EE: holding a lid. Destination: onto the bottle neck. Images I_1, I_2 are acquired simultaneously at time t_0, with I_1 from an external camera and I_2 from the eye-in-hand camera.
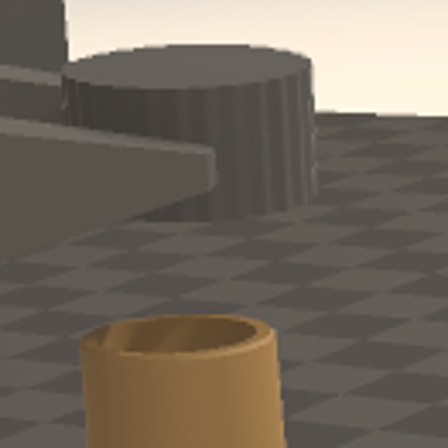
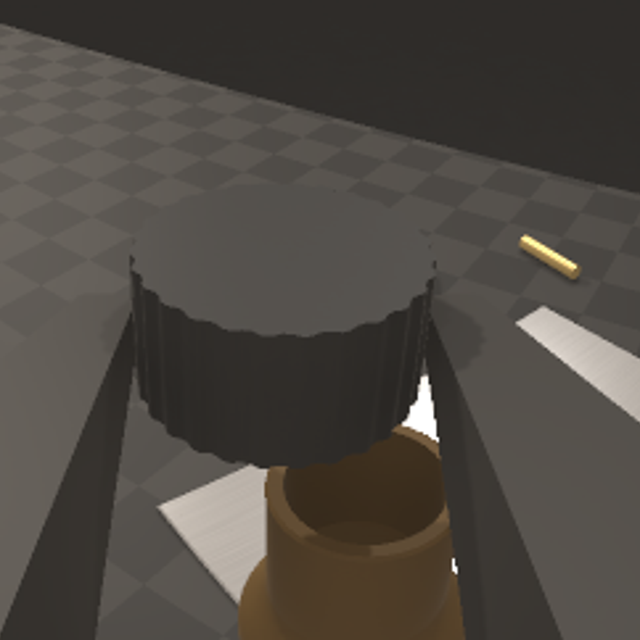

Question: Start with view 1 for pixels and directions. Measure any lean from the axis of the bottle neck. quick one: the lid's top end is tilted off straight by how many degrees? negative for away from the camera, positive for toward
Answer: +2°

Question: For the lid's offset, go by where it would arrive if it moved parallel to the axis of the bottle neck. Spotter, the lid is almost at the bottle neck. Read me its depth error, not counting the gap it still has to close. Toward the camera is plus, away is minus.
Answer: -10.0 mm

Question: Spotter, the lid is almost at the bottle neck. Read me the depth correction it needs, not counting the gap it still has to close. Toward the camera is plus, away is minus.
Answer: +10.0 mm

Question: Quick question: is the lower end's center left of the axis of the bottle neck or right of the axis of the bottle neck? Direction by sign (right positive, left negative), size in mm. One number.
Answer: 3.3

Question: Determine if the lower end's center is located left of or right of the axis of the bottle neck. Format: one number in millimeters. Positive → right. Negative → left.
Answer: 3.3
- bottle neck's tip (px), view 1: [176, 334]
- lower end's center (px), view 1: [192, 195]
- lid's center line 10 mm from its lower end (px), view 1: [187, 113]
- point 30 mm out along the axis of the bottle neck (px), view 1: [154, 83]
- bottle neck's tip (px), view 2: [366, 482]
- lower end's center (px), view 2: [278, 372]
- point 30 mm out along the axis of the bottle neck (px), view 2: [383, 271]
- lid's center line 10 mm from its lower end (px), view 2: [281, 296]
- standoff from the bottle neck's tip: 14.6 mm
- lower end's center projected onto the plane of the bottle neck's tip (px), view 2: [278, 464]
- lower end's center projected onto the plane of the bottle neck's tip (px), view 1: [202, 314]

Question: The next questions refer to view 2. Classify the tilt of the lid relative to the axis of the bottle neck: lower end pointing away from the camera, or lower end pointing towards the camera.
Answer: towards

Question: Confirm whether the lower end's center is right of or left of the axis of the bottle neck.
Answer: left

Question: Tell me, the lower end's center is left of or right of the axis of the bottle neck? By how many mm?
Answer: 10.2 mm left
